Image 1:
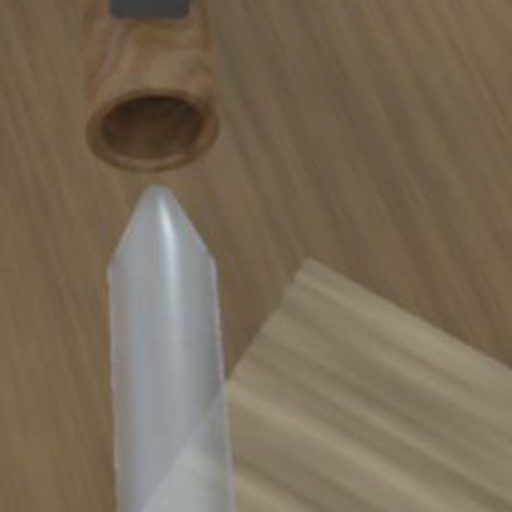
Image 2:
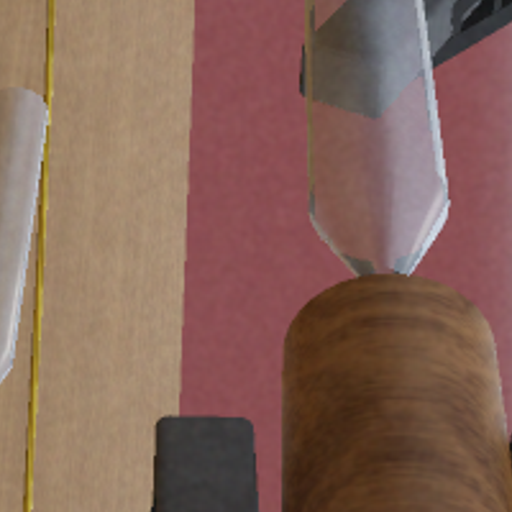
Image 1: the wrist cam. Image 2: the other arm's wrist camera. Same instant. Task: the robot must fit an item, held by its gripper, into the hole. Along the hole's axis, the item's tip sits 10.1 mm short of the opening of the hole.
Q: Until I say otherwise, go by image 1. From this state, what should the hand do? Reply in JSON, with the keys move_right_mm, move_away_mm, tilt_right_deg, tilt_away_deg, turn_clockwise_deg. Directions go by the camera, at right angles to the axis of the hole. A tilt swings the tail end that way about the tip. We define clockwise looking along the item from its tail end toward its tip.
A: {"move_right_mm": -0.1, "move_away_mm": 0.0, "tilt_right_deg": 0, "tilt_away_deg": 0, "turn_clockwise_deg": 0}
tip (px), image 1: (156, 192)
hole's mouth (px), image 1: (152, 132)
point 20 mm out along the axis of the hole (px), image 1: (159, 256)
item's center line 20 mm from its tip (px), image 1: (164, 324)
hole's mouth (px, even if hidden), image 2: (388, 356)
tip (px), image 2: (384, 282)
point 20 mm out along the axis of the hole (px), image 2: (379, 218)
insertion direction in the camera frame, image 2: [-0.10, 0.55, -0.83]
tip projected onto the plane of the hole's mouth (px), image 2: (388, 355)
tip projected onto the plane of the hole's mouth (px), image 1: (153, 132)

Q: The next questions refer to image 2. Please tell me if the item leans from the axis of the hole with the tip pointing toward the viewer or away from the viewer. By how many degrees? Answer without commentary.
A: 0.0°
